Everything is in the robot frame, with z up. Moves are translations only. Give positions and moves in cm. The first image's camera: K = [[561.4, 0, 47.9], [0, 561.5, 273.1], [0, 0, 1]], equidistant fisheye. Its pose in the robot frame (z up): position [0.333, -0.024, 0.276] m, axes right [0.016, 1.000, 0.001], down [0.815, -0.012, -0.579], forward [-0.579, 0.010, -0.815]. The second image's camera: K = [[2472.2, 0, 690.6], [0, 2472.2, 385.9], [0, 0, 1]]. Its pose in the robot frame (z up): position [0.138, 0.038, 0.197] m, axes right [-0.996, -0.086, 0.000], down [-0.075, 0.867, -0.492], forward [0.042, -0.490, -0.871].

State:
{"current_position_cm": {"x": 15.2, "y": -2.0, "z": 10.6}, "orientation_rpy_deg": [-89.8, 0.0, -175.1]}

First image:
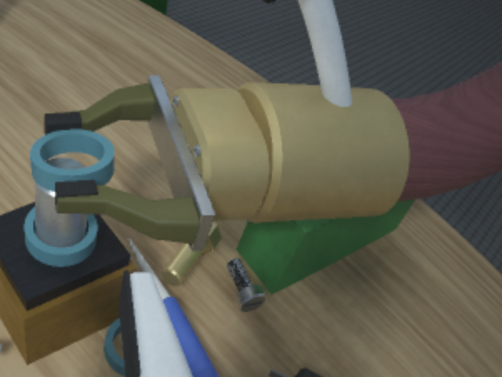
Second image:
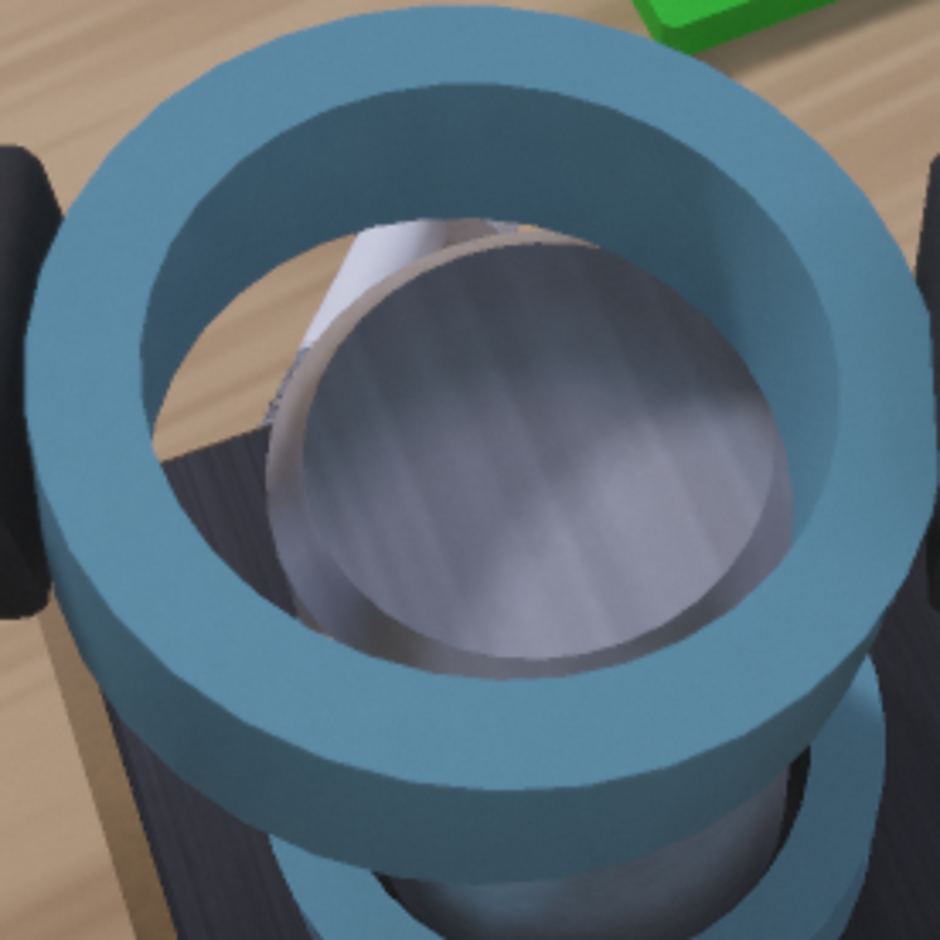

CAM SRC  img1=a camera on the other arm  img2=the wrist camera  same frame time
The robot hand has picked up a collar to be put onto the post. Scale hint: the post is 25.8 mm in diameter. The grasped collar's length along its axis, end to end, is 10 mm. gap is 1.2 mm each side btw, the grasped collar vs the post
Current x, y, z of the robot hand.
{"x": 15.2, "y": -2.0, "z": 10.6}
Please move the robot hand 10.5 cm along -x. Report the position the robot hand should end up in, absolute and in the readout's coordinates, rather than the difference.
{"x": 4.7, "y": -2.0, "z": 10.6}
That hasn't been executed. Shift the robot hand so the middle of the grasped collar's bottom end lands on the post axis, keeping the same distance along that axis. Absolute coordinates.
{"x": 15.0, "y": -2.5, "z": 10.6}
